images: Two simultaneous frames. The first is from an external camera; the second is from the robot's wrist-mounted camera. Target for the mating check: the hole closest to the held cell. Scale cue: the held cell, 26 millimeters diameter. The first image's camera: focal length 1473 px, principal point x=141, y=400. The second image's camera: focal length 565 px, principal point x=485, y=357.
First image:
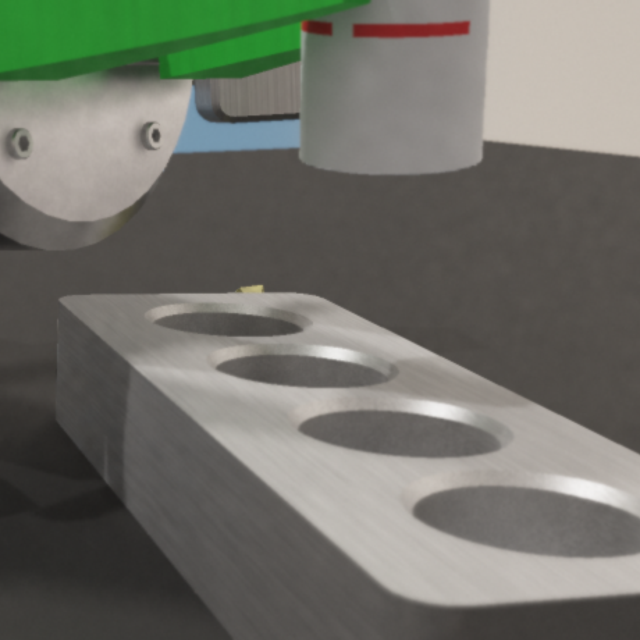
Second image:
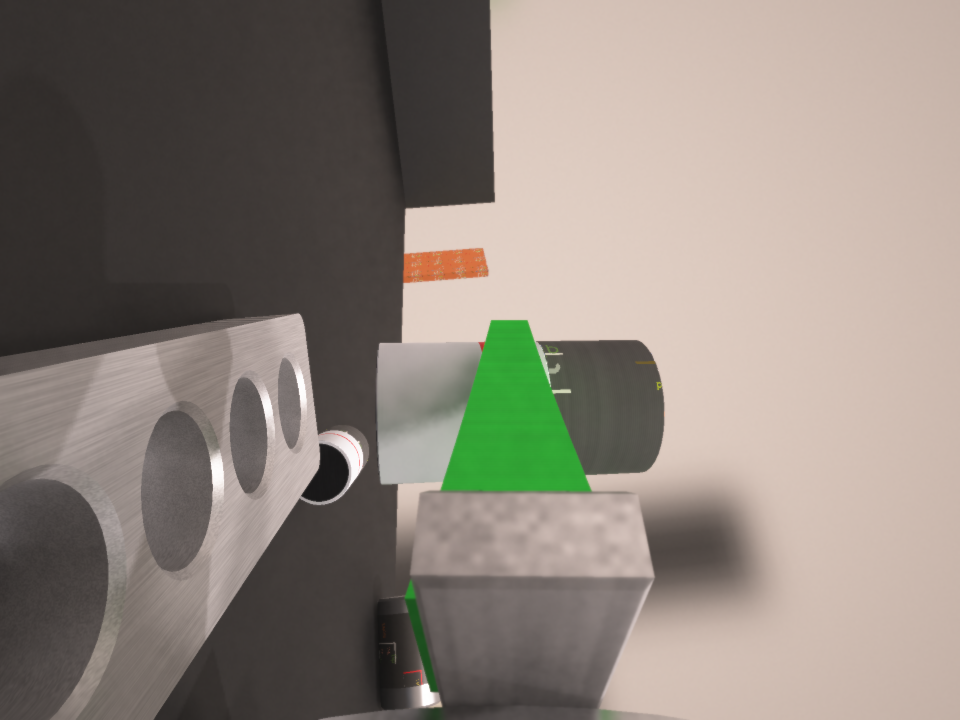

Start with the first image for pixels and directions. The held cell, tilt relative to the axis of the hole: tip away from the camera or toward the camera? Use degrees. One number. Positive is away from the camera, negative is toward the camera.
5

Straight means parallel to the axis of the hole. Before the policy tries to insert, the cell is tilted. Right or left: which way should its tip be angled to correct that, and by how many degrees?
Left, 3 degrees

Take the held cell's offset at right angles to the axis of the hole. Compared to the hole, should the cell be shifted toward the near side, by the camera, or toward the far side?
Toward the far side, 3.9 mm.

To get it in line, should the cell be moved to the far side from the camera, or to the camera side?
To the far side from the camera, 3.9 mm.
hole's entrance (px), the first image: x=302, y=364
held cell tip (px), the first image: x=389, y=160
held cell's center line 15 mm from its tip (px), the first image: x=393, y=54
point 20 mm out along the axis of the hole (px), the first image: x=311, y=235
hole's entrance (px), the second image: x=188, y=487
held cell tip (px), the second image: x=379, y=413
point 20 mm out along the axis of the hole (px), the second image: x=308, y=475
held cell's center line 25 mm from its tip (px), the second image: x=511, y=409
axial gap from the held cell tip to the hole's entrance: 32.1 mm
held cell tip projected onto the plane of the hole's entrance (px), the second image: x=201, y=429
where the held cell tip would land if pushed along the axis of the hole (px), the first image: x=371, y=375
